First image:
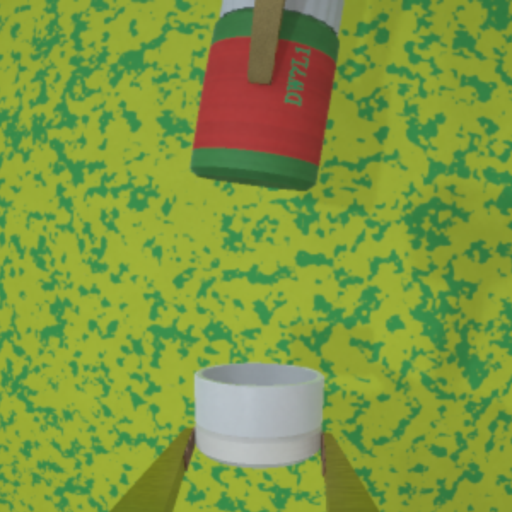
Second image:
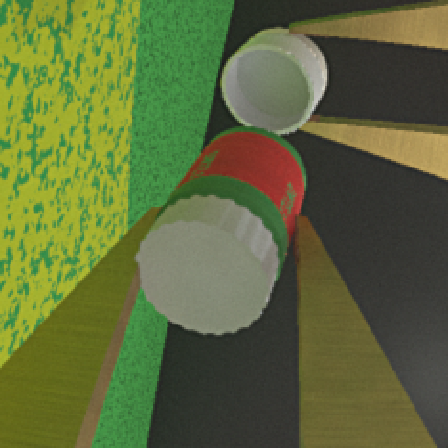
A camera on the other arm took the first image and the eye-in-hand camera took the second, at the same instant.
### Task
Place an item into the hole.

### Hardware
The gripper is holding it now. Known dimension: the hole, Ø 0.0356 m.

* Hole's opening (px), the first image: (259, 373)
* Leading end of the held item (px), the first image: (251, 182)
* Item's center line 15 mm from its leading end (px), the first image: (260, 130)
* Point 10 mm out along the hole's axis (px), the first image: (260, 340)
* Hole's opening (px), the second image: (266, 91)
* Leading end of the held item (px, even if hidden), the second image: (253, 175)
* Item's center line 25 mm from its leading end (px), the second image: (233, 213)
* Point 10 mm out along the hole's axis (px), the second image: (258, 101)
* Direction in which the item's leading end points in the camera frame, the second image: [0.20, -0.44, 0.87]
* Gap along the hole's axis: 55.4 mm
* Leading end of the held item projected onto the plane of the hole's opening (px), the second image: (299, 103)
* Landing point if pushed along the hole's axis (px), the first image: (246, 382)
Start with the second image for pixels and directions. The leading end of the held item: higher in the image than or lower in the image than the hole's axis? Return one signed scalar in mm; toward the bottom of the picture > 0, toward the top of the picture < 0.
3.4
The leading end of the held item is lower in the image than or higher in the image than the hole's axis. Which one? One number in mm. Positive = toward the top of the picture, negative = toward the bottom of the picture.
-3.4
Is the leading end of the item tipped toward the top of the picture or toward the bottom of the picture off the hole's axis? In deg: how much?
7° down
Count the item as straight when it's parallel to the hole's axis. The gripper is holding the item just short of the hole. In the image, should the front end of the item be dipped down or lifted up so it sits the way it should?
up
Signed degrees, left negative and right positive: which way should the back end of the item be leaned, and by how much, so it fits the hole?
-7°
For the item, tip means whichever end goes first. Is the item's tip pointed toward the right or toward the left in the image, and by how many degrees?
Toward the left, 7°
